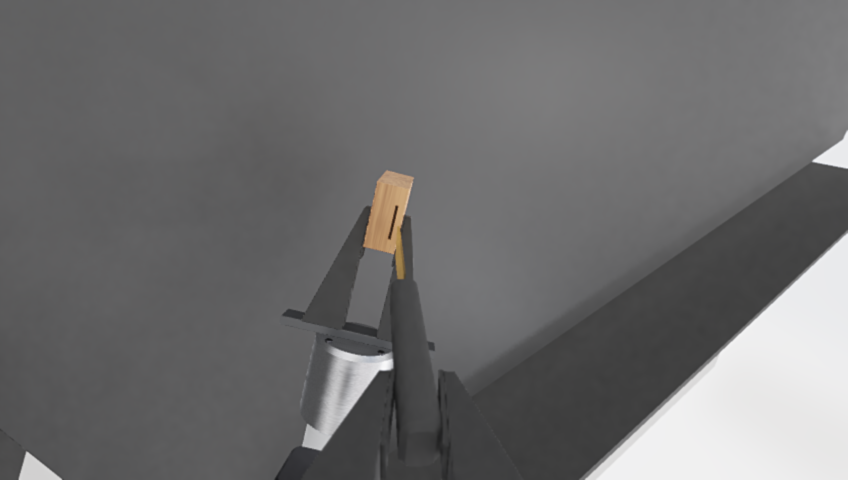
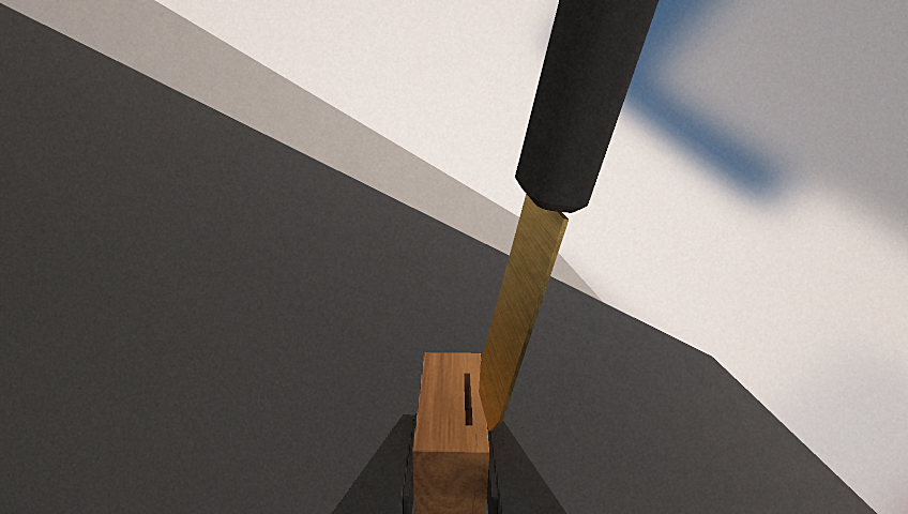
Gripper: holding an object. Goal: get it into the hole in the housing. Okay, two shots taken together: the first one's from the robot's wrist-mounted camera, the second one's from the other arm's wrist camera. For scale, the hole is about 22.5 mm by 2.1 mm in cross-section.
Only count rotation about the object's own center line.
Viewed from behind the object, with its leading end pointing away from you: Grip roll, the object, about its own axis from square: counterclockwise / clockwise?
Clockwise

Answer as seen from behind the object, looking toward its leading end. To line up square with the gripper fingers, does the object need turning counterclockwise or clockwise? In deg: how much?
Counterclockwise, 3 degrees

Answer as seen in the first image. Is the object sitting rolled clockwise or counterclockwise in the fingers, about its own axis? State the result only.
Clockwise
